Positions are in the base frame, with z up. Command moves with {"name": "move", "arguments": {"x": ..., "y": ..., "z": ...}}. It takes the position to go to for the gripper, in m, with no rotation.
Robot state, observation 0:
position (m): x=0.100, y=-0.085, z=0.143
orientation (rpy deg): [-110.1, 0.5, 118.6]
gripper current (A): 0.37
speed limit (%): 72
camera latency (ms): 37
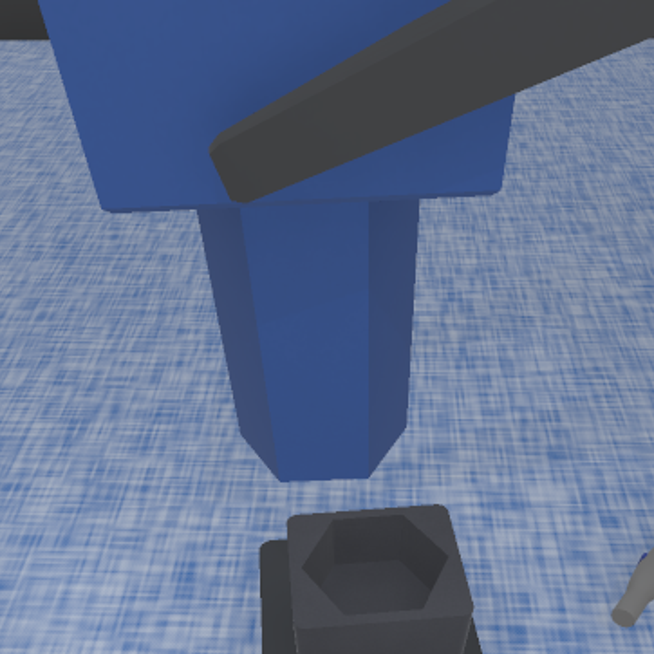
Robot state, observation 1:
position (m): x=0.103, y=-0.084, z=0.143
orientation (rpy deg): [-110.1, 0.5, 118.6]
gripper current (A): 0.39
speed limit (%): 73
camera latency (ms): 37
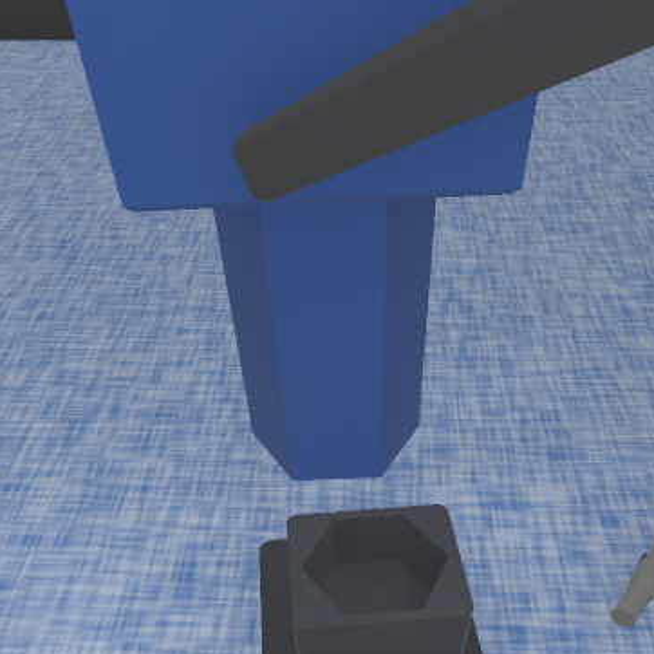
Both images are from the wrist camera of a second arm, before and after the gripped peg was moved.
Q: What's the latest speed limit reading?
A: 73%
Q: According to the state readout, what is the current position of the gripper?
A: x=0.103, y=-0.084, z=0.143
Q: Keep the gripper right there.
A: {"name": "move", "arguments": {"x": 0.103, "y": -0.084, "z": 0.143}}
